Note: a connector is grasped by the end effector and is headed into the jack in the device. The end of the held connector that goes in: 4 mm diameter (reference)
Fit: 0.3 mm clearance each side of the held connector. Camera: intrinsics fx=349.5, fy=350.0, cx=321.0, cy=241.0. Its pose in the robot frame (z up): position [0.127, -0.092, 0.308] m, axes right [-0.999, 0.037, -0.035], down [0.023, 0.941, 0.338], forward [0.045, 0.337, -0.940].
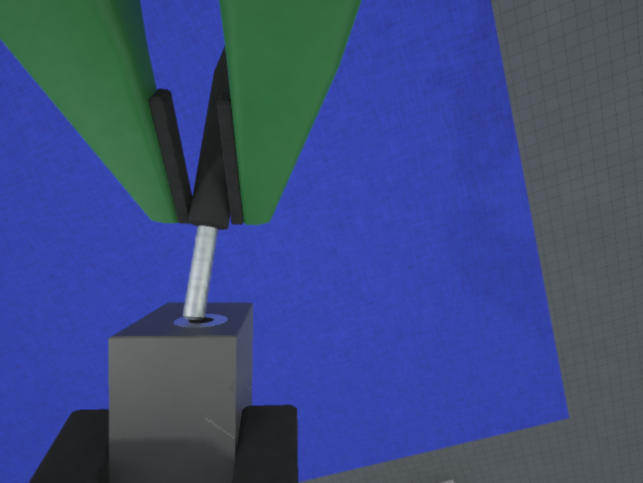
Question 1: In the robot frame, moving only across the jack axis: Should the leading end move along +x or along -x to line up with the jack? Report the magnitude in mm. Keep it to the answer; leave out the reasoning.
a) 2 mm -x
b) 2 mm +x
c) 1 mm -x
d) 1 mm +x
c
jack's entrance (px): [201, 320]
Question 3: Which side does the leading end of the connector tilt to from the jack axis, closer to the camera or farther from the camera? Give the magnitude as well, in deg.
10° closer
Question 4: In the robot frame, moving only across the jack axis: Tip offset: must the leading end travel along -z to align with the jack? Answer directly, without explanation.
yes
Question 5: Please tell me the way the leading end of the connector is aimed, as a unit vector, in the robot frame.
[0.12, 0.86, 0.50]
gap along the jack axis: 0 mm
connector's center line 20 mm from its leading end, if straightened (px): [194, 211]
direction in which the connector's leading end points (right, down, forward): [-0.10, 0.98, -0.17]
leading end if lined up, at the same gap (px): [201, 318]
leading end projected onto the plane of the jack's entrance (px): [193, 321]
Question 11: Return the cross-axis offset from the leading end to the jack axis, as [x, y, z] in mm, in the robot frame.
[-1.1, 0.4, -1.0]
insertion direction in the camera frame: [-0.02, 1.00, 0.04]
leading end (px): [193, 319]
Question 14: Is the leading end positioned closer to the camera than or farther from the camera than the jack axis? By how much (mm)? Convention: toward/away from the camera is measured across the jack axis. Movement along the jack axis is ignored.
1 mm closer
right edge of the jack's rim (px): [213, 319]
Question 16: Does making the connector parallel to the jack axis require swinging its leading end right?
yes
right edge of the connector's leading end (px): [201, 319]
